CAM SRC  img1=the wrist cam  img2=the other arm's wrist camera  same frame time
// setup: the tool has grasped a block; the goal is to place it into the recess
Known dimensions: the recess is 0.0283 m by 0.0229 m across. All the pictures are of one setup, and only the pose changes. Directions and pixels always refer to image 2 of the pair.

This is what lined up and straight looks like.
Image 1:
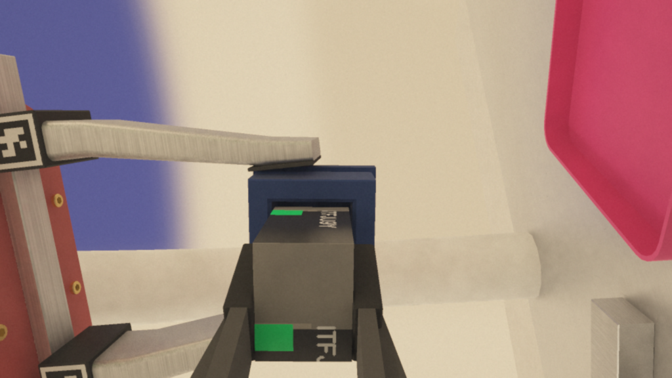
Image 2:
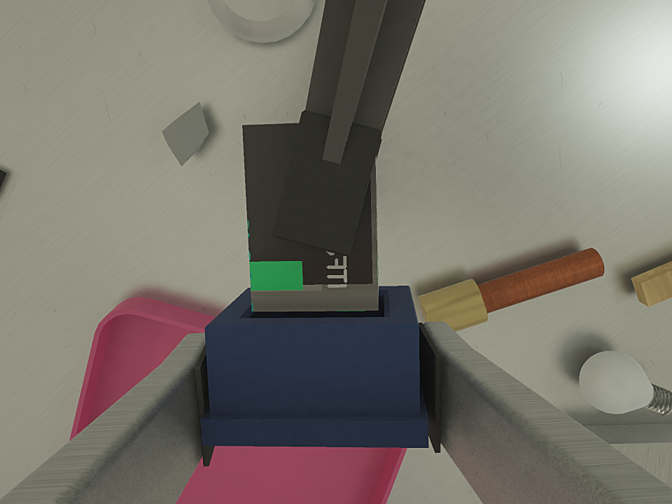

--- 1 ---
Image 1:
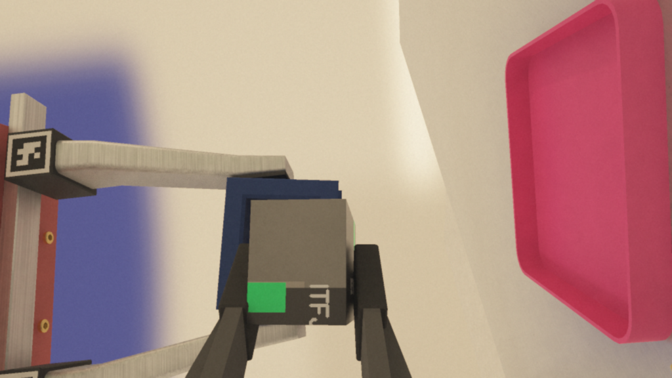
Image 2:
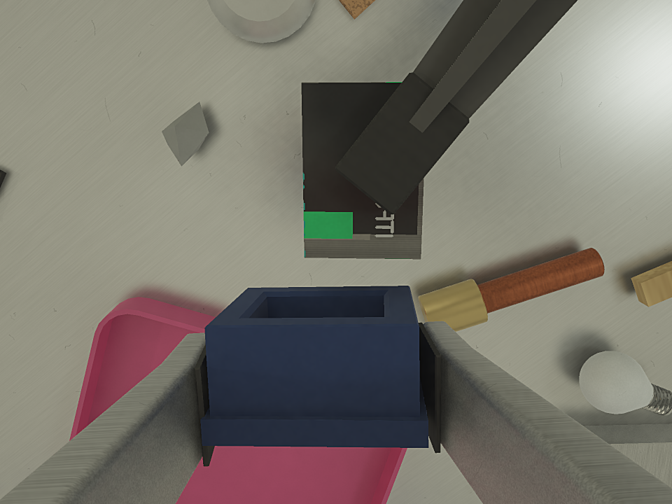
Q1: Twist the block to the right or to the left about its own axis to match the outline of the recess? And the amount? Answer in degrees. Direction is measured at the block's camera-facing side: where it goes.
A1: 1° left
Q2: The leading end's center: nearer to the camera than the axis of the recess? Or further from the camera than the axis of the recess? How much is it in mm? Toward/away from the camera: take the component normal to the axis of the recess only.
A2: 12.3 mm further
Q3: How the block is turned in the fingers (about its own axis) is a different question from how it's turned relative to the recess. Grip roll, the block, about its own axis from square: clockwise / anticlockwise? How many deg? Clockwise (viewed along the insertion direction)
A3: 0°
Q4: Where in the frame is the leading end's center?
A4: x=362, y=247
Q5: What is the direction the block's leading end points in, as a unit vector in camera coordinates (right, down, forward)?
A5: [0.00, 0.97, 0.25]
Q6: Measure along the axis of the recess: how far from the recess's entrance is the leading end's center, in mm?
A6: 10.4 mm

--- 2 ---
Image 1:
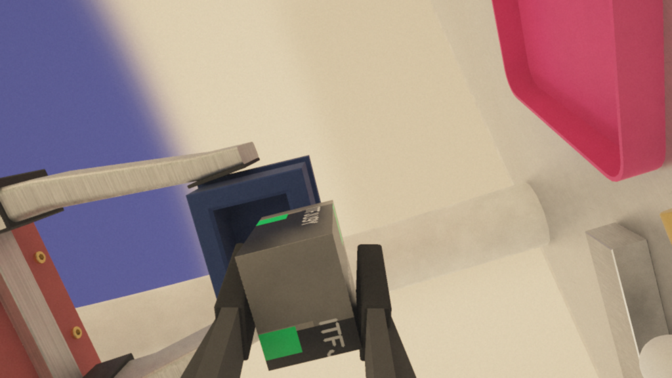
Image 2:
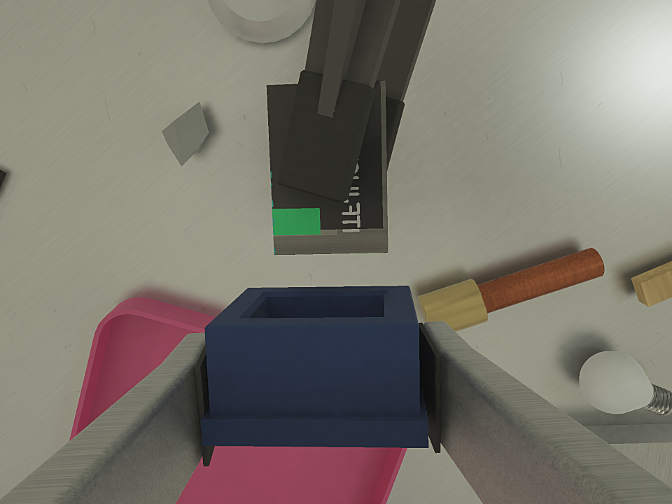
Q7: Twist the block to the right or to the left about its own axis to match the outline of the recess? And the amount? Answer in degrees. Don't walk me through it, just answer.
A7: 1° left
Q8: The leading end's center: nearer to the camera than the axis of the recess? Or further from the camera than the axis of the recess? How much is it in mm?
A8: 14.8 mm further
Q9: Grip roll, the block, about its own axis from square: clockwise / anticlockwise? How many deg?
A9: 15° anticlockwise
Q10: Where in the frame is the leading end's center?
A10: x=333, y=247
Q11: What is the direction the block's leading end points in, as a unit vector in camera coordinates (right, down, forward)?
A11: [0.03, 0.99, 0.15]
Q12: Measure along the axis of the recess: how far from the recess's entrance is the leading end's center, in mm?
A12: 10.2 mm
